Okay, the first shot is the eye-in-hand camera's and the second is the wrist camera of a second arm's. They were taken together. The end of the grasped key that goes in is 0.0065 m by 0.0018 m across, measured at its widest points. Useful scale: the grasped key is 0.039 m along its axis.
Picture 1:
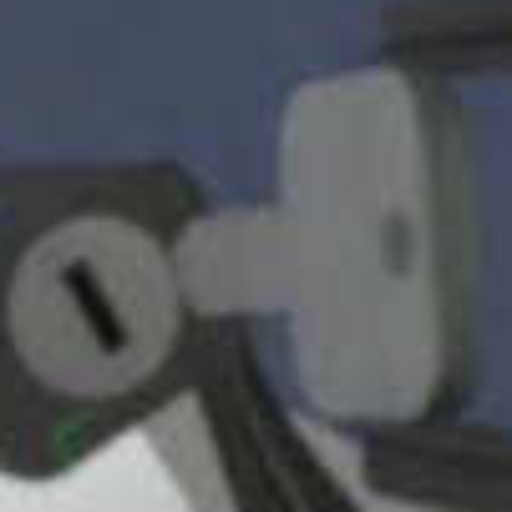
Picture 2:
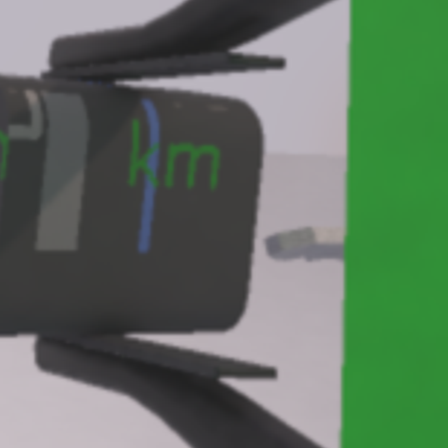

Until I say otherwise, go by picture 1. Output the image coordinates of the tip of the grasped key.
x=189, y=263

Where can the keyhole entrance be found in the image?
x=95, y=306

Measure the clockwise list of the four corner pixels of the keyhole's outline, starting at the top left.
x=57, y=272, x=84, y=255, x=132, y=341, x=106, y=358

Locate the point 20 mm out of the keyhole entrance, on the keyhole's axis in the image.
x=209, y=322

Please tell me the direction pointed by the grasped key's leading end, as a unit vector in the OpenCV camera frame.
[-0.34, 0.16, 0.93]

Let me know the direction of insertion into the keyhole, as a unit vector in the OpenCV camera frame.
[-0.37, 0.09, 0.92]

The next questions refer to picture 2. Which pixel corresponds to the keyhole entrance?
x=193, y=214

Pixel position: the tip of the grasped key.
x=272, y=244

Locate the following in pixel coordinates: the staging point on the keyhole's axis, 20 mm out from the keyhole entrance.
x=339, y=219

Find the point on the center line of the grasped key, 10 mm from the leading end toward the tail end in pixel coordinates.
x=335, y=245

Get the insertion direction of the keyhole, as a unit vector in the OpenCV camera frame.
[-0.85, -0.11, -0.51]

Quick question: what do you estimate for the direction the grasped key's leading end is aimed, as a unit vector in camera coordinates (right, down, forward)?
[-0.81, -0.11, -0.58]

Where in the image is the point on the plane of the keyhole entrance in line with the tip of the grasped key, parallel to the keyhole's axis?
x=176, y=242

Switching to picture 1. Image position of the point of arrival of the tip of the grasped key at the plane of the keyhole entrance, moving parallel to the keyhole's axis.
x=117, y=257

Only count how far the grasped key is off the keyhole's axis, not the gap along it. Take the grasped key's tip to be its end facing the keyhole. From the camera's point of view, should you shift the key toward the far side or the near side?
The near side

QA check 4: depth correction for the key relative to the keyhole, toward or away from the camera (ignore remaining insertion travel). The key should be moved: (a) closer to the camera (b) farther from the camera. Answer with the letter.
a

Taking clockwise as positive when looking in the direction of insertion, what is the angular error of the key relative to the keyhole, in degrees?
28.7°

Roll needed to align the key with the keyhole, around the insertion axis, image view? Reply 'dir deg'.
ccw 28.7

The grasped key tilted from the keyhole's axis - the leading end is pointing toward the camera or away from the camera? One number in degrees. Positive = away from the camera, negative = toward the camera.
2.5

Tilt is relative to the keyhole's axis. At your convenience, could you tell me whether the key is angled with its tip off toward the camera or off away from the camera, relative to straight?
Away

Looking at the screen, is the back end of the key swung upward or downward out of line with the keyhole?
upward

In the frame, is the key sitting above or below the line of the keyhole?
Above

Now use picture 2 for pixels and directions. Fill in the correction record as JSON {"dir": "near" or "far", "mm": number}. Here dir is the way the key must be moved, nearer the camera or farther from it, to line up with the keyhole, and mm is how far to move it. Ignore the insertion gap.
{"dir": "near", "mm": 3}

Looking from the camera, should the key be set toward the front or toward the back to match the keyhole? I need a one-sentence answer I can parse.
It should be set toward the front.
